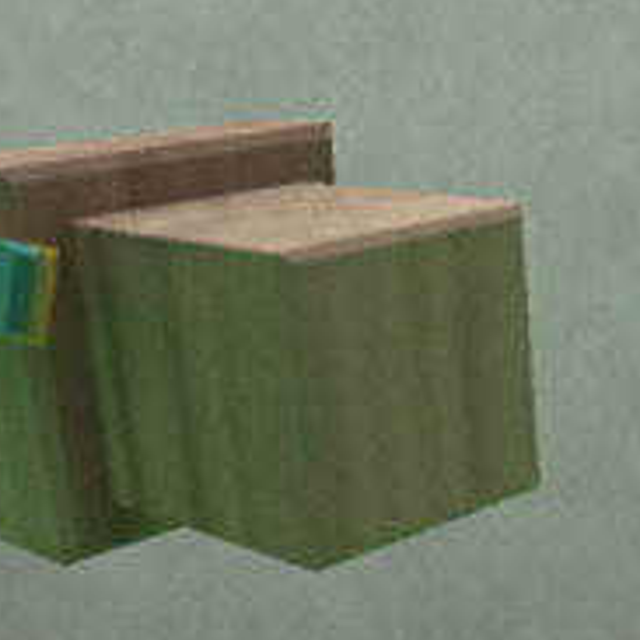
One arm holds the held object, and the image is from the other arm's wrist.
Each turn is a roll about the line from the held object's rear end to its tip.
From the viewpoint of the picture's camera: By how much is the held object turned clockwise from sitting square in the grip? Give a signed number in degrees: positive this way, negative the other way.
-19.8

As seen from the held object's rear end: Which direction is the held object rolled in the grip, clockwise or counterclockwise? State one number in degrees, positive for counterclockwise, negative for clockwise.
-19.8
